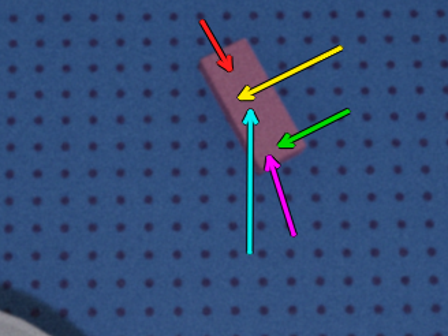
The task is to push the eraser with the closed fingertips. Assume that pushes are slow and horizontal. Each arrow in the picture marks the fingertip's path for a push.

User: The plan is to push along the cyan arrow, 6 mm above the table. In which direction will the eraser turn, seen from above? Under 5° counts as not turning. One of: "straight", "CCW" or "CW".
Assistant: CCW
